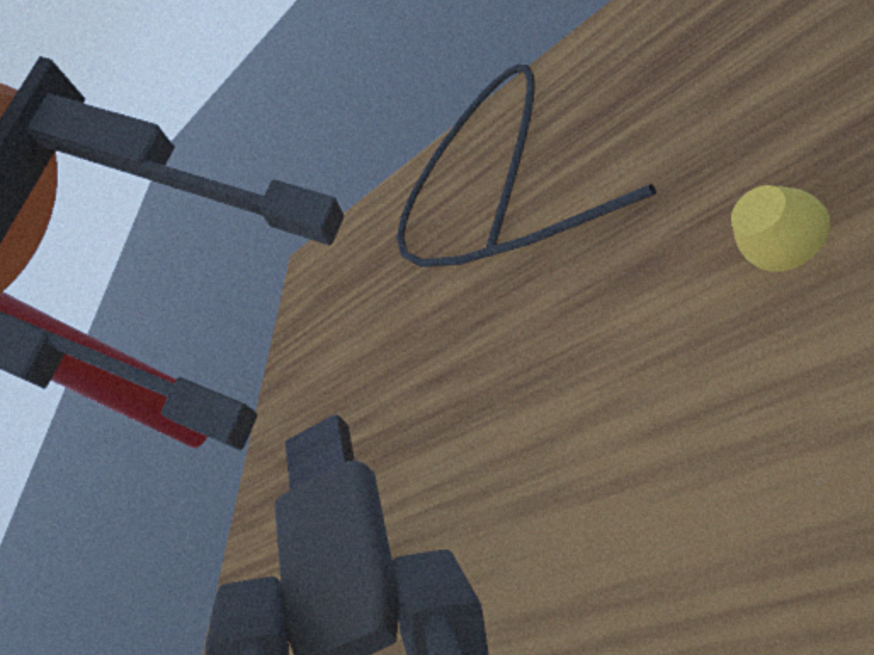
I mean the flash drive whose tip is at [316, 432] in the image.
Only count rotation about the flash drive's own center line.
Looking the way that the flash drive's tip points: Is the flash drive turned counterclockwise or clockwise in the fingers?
counterclockwise

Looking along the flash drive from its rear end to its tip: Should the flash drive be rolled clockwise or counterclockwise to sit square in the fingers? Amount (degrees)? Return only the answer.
clockwise, 29°

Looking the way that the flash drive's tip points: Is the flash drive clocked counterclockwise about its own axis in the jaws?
yes

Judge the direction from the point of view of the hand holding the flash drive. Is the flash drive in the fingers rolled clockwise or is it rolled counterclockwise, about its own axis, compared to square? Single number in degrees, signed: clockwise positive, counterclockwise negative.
-29
